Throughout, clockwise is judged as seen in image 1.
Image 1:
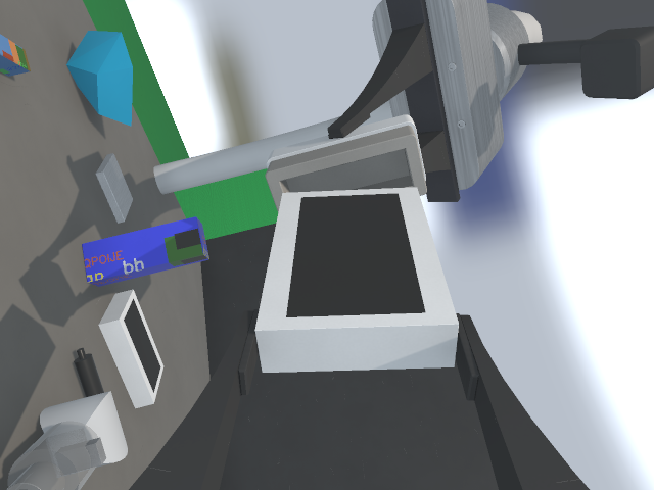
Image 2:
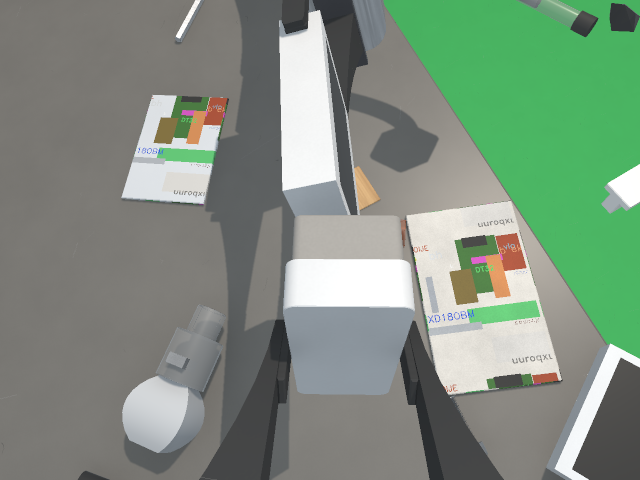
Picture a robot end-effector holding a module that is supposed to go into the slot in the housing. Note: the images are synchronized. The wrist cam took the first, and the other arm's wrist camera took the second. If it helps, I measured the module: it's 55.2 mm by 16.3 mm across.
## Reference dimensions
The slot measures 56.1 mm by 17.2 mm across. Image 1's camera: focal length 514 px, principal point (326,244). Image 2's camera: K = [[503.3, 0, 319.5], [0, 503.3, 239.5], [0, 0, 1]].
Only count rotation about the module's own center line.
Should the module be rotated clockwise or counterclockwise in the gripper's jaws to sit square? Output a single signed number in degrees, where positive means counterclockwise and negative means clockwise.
-3
